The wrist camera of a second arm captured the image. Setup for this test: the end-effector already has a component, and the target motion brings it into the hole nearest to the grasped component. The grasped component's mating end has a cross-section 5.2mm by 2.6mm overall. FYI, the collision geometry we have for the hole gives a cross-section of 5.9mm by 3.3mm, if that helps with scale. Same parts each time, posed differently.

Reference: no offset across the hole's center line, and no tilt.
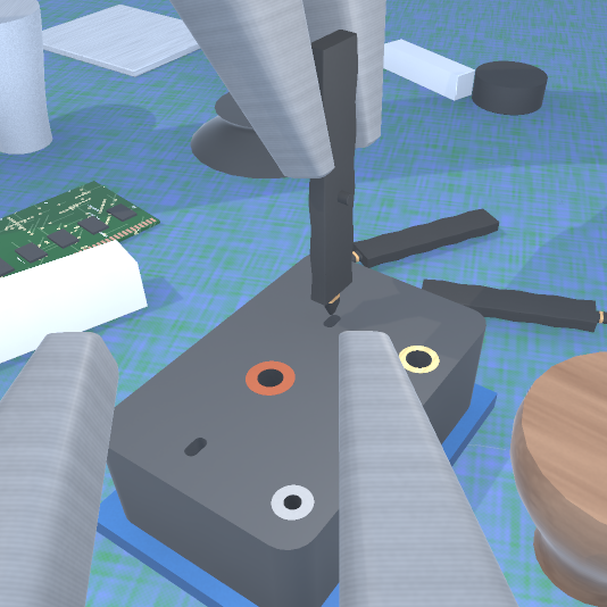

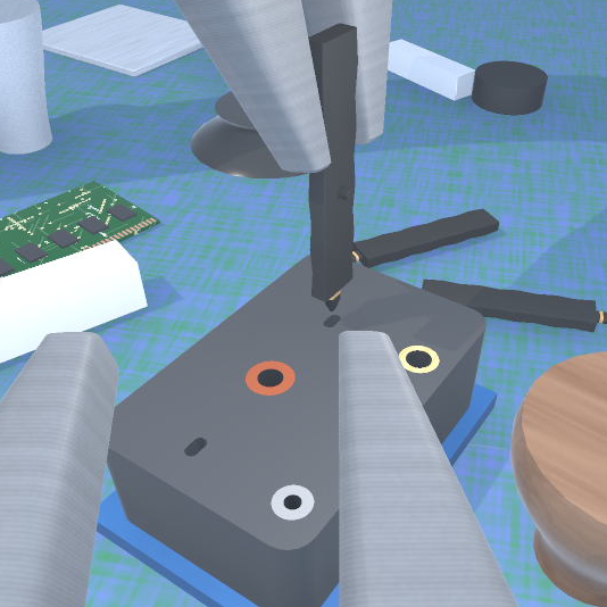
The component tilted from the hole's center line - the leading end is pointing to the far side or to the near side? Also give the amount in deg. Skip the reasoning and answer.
0.0°

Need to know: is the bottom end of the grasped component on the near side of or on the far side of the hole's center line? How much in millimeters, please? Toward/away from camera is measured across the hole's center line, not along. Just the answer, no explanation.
0 mm

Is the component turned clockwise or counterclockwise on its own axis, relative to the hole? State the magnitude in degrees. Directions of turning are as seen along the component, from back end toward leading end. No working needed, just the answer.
0.0°

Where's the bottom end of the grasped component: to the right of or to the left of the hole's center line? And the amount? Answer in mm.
0 mm

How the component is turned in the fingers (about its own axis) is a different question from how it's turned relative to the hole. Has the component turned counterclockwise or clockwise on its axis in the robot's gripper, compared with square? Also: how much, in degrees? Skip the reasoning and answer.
Counterclockwise, 4.4°

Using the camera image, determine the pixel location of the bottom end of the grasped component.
(332, 309)
